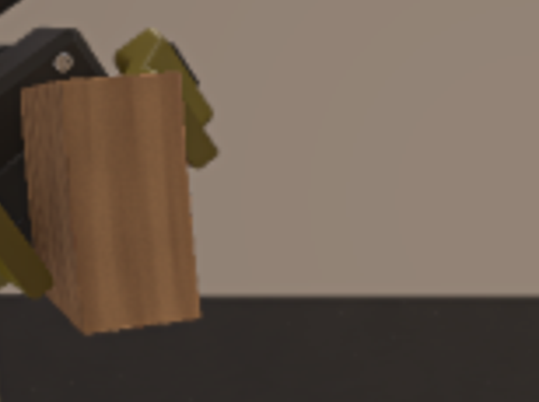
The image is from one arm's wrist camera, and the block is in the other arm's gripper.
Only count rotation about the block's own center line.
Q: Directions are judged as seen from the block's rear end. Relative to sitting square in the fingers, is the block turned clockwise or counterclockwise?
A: counterclockwise
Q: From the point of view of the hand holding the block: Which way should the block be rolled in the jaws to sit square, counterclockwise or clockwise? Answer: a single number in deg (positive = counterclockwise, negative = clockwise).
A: -32
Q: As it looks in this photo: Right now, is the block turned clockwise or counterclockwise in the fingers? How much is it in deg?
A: clockwise, 32 deg
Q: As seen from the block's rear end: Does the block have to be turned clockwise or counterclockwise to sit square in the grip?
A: clockwise
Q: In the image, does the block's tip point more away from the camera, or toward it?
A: toward
